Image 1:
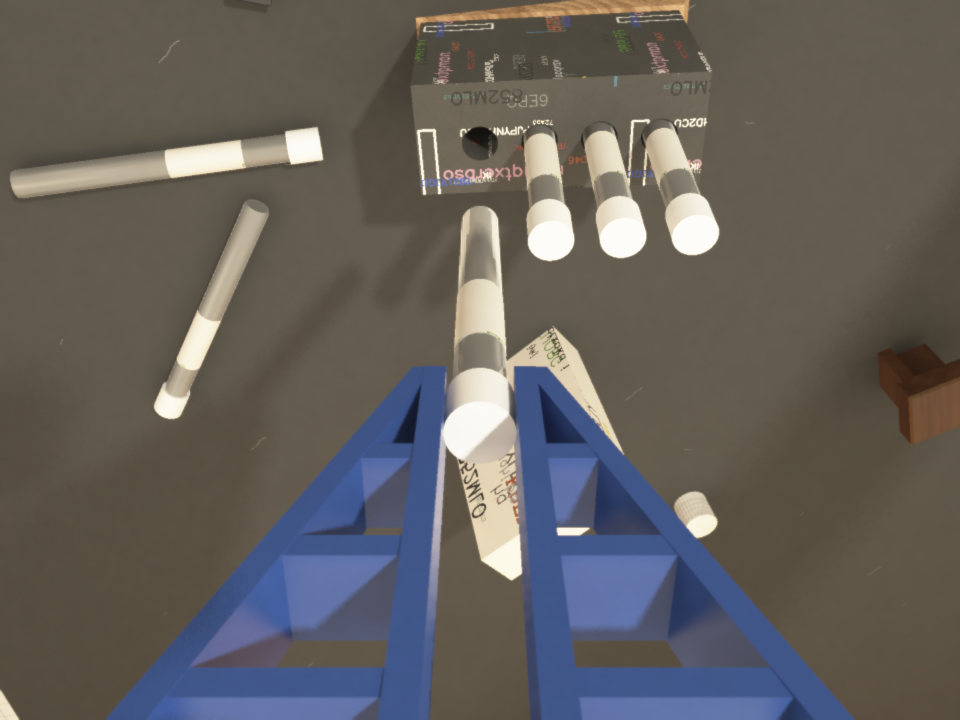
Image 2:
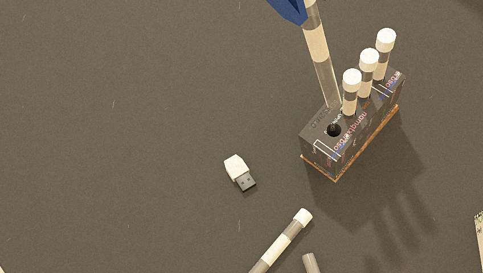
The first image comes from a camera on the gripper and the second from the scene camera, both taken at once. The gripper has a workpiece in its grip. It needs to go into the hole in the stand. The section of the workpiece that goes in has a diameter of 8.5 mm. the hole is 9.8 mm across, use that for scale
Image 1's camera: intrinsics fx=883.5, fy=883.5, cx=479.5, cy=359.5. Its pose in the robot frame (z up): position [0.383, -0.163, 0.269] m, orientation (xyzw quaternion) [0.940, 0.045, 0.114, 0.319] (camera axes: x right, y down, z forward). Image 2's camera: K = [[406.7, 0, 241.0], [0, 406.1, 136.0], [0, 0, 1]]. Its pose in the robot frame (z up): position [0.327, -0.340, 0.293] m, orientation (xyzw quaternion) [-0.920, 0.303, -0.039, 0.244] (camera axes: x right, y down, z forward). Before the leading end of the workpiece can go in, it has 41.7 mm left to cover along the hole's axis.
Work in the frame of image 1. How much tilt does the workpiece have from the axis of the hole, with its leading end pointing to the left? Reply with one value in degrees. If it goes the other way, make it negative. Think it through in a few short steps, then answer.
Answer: Leading end at (479, 222)
50 mm back along its center line: (479, 310)
If it were straight, that would be at (479, 357)
The difference has a component of 0.3 px to the right
At about 5.43 px/mm, that's 0.3 / 5.43 = 0.1 mm
Its back end leans asin(0.1 / 50) = 0° that way
Answer: 0

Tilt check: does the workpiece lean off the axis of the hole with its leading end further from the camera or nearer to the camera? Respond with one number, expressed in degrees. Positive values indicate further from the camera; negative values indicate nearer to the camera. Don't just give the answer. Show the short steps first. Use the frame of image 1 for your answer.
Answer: Leading end at (479, 222)
50 mm back along its center line: (479, 310)
If it were straight, that would be at (479, 357)
The difference has a component of 43.8 px nearer to the camera
At about 4.33 px/mm, that's 43.8 / 4.33 = 10.1 mm
Its back end leans asin(10.1 / 50) = 12° that way, so its leading end points further from the camera
Answer: 12
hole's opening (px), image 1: (480, 143)
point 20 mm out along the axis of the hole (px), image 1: (479, 178)
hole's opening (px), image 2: (333, 130)
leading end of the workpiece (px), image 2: (334, 104)
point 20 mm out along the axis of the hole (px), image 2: (334, 118)
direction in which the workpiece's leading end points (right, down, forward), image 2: [0.34, 0.46, 0.82]
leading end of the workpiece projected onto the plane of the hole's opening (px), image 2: (333, 129)
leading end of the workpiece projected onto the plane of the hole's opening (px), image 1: (480, 143)
